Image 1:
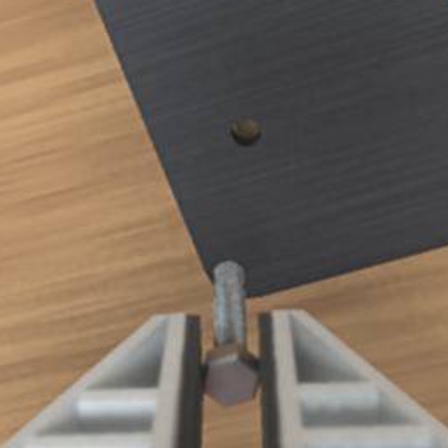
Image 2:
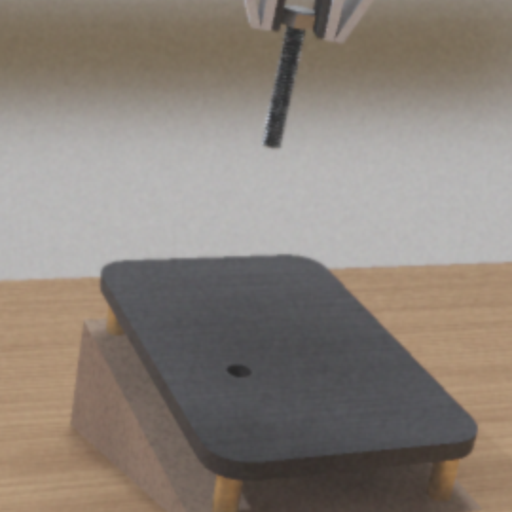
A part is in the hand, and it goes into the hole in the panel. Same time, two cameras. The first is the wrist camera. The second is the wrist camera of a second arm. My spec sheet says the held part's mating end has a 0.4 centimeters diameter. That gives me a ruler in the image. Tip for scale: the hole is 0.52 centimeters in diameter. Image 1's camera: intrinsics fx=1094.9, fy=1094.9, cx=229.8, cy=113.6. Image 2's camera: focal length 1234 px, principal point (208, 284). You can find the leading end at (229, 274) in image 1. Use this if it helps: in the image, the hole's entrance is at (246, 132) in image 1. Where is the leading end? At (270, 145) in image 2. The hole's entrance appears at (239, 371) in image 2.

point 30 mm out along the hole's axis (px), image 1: (236, 212)
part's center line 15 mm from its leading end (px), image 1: (230, 333)
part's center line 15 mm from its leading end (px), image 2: (287, 67)
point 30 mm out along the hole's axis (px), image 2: (258, 234)
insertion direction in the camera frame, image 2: [-0.11, 0.90, 0.42]
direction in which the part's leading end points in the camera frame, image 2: [-0.18, 0.91, 0.37]
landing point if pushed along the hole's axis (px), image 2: (239, 370)
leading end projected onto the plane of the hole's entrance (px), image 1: (246, 132)
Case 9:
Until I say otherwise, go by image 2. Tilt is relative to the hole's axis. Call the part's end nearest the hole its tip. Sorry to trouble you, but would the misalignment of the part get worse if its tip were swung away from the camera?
No
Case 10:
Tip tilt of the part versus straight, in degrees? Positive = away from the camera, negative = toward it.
-3°
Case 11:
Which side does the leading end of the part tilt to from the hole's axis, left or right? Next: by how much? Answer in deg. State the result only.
4° left
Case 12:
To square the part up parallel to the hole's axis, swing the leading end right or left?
right
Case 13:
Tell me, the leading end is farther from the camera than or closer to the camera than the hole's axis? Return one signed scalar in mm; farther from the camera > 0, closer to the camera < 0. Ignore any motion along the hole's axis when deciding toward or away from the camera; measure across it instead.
0.0
